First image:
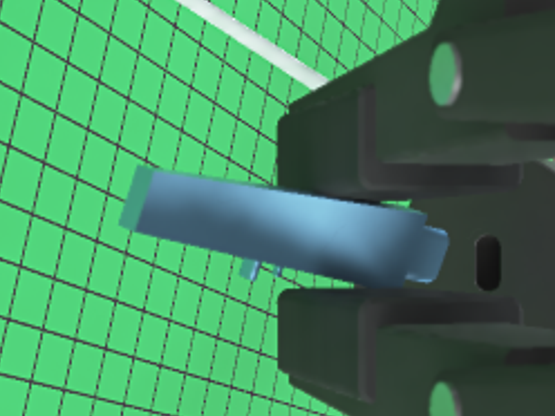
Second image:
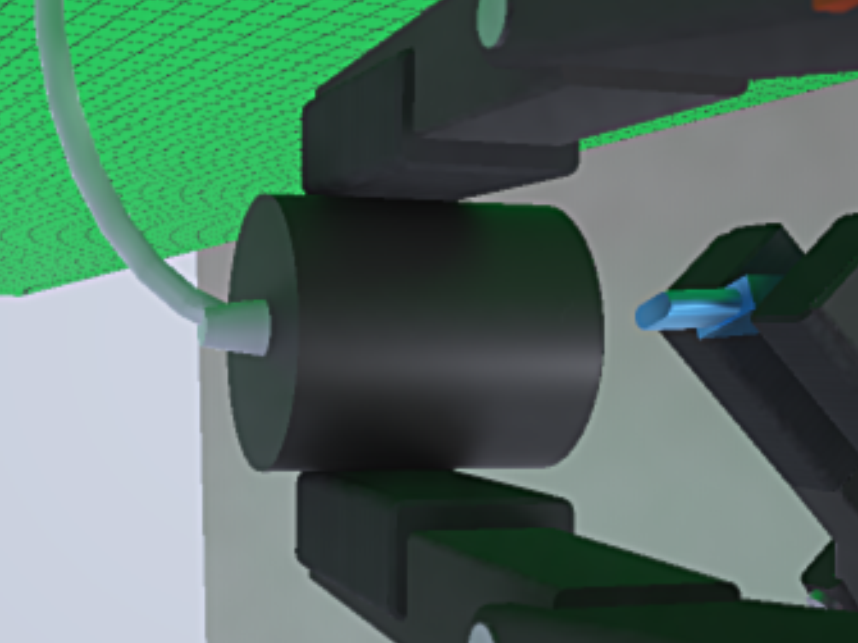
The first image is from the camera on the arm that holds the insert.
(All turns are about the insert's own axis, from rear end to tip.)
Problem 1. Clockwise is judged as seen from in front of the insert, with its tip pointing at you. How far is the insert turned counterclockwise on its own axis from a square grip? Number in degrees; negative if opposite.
19
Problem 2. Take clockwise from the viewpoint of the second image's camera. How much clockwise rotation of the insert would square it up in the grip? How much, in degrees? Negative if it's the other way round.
19
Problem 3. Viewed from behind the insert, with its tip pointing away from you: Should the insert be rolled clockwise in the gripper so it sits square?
No
